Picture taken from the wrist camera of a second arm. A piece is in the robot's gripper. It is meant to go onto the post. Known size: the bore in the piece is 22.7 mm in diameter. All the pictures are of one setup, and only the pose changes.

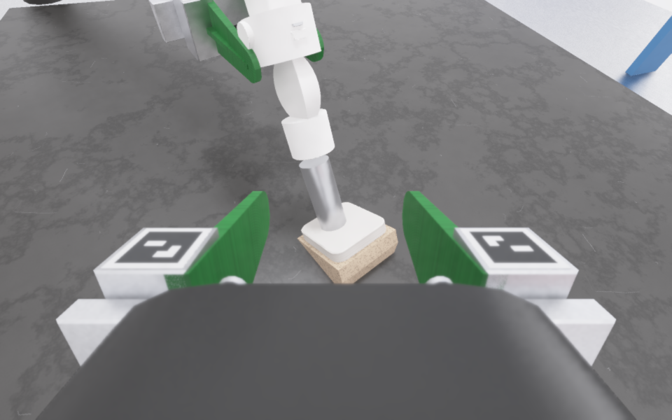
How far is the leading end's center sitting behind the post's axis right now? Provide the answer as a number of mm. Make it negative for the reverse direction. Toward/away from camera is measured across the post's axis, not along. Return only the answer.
-5
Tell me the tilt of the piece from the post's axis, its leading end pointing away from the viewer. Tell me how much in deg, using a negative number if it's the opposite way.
-1
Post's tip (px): (313, 161)
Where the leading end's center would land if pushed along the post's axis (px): (317, 162)

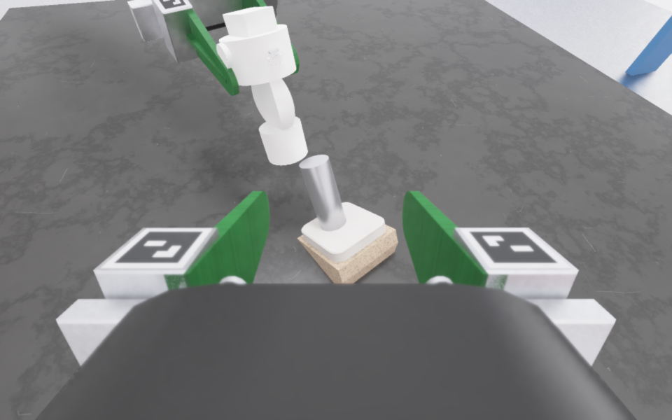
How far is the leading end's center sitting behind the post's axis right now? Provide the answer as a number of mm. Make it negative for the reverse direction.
+18
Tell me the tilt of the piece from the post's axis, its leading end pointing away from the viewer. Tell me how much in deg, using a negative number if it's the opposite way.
+9
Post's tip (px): (313, 161)
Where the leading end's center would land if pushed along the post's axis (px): (290, 160)

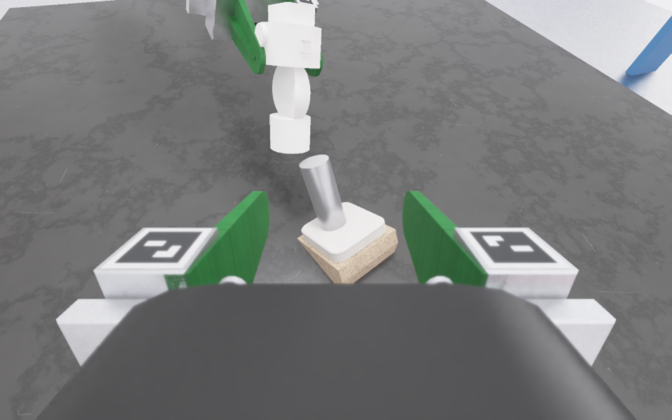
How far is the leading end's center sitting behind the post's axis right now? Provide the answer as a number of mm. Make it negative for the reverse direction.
+26
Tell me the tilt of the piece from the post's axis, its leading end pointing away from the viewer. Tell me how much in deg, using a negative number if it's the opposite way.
-1
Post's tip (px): (313, 161)
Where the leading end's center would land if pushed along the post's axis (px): (292, 155)

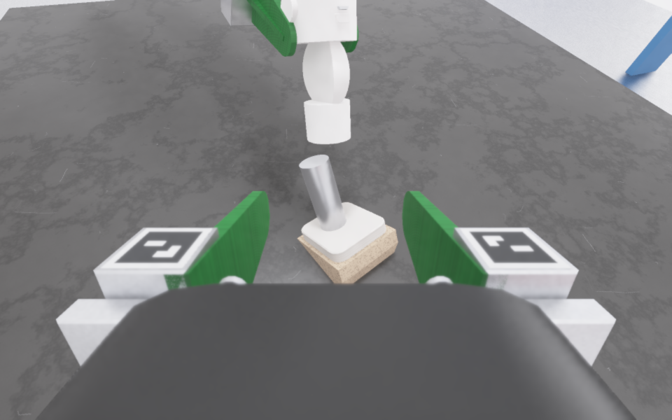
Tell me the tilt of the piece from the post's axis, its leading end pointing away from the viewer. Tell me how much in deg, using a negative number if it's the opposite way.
-2
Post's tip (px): (313, 161)
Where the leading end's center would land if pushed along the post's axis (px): (333, 155)

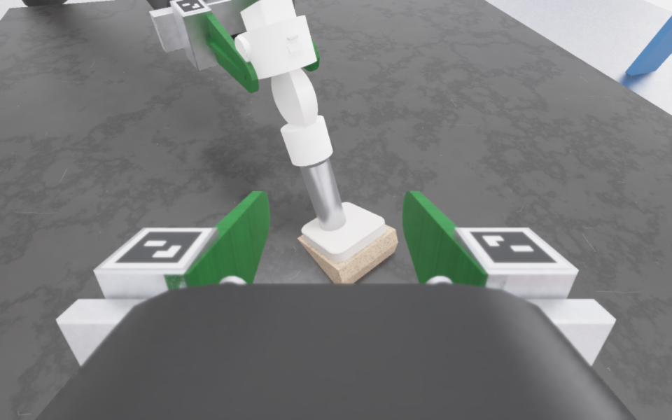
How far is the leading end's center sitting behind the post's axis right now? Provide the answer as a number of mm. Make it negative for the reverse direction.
0
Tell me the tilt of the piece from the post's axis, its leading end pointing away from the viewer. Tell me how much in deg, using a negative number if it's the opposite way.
0
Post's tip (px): (313, 161)
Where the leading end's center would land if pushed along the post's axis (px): (313, 161)

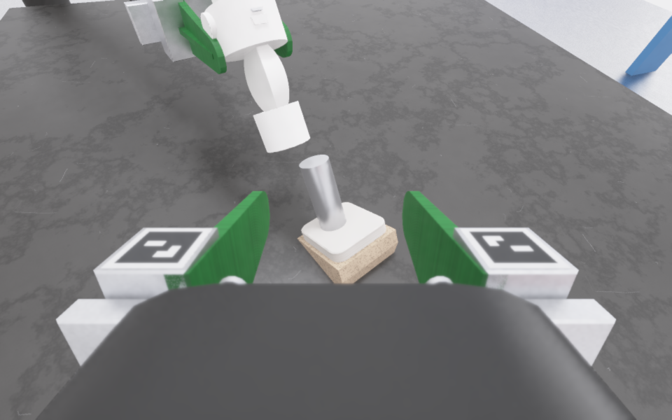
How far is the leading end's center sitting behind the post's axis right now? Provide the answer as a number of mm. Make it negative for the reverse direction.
-5
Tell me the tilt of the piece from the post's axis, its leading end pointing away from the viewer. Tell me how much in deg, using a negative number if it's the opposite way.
-9
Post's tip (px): (313, 161)
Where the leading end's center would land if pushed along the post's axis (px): (297, 169)

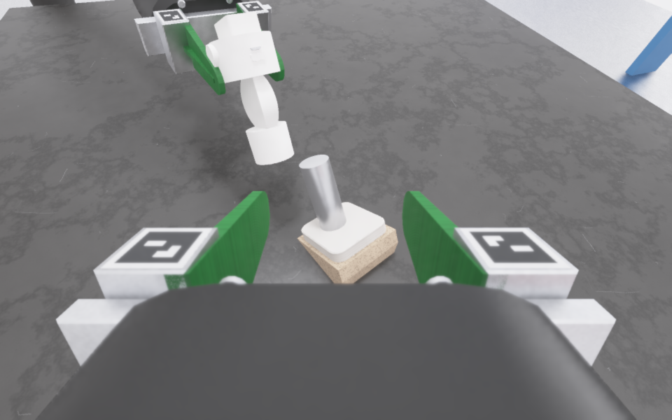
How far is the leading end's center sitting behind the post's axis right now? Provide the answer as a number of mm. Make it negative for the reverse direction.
+23
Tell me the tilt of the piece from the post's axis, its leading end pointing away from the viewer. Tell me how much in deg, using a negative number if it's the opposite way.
-3
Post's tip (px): (313, 161)
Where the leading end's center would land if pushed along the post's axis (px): (276, 162)

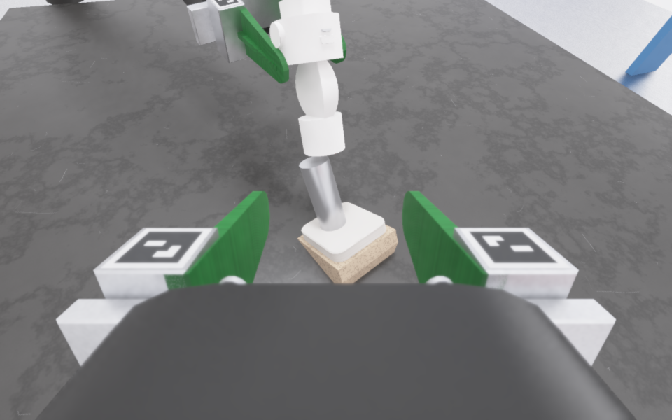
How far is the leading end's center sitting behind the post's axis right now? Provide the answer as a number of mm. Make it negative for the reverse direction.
+6
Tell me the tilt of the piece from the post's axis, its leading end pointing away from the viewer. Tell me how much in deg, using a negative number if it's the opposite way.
-3
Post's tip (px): (313, 161)
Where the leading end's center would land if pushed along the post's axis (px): (325, 154)
